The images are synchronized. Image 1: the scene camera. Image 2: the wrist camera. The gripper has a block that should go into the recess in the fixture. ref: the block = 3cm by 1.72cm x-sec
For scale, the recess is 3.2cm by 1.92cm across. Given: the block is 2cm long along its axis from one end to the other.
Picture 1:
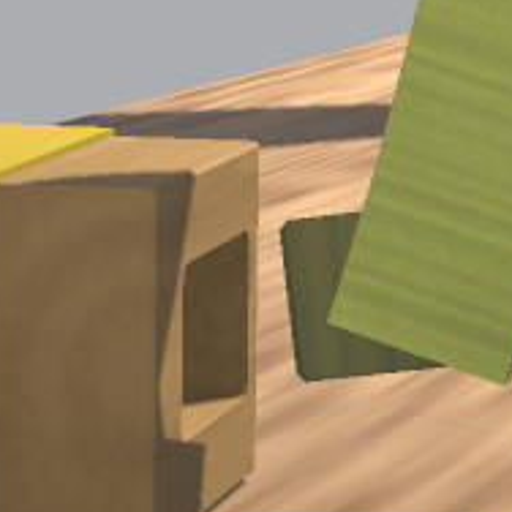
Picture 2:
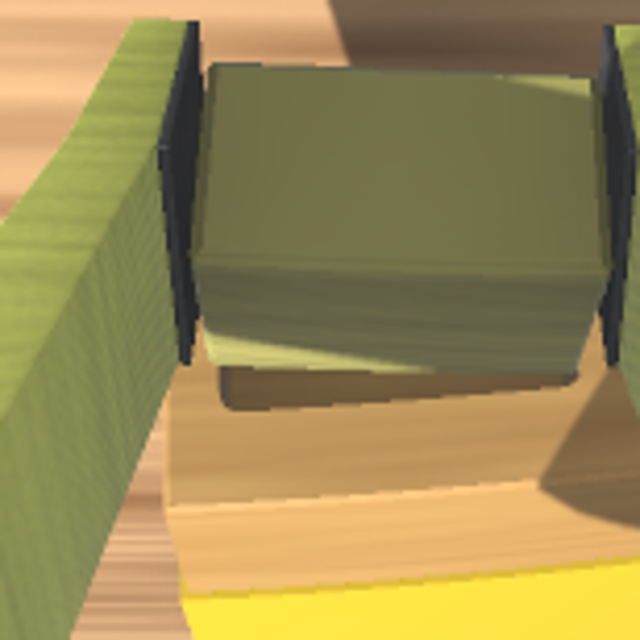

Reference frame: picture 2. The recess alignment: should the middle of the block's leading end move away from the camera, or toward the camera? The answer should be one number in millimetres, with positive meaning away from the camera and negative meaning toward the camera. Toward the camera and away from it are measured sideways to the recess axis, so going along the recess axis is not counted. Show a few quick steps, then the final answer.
Picture 2: leading end at (394, 281), recess at (393, 310)
Picture 1: leading end at (320, 296), recess at (216, 333)
Let g be the gap along the axis, d the offset away from picture 2's camera, and s the offset to the right in picture 2
s ≈ 0.2 mm
In picture 2 it looks 2.5 mm out along the axis: 0.55 g + 0.84 d = 2.5
In picture 1 it looks 11.1 mm out along the axis: 0.98 g + 0.02 d - 0.22 s = 11.1
Solving: g = 11.5 mm, d = -4.5 mm
Final answer: 4.5
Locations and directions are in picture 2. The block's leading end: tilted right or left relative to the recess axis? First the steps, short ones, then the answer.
Leading end at (394, 281)
20 mm back along its center line: (403, 163)
If it were straight, that would be at (390, 127)
The difference has a component of 12.0 px right
At about 13.67 px/mm, that's 12.0 / 13.67 = 0.9 mm
Its rear end leans asin(0.9 / 20) = 3° that way, so its leading end points left
Final answer: left
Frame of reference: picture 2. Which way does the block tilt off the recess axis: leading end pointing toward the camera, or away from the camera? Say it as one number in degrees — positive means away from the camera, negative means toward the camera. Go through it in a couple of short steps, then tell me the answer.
If it were straight, the block would be seen about 34° from end-on
It's seen about 25° from end-on
Its rear end leans 34 - 25 = 9° toward the camera, so its leading end points away from the camera
Final answer: 9
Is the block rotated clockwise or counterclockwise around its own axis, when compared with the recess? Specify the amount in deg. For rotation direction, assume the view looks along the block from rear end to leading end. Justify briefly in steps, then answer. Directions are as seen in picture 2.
Across its leading end, its midline runs from (226, 274) to (561, 284)
Matched to the recess, that would run from (225, 289) to (560, 270)
So it's rolled about 5° clockwise
Final answer: clockwise, 5°
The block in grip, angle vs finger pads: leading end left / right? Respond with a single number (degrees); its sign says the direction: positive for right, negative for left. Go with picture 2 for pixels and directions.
-2
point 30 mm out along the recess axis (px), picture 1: (487, 346)
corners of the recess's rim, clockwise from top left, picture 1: (183, 265), (249, 228), (247, 395), (181, 445)
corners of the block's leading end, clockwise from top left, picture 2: (231, 194), (558, 205), (565, 368), (220, 359)
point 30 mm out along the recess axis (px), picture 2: (387, 94)
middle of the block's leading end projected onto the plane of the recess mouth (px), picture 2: (396, 353)
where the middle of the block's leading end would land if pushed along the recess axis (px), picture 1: (217, 291)
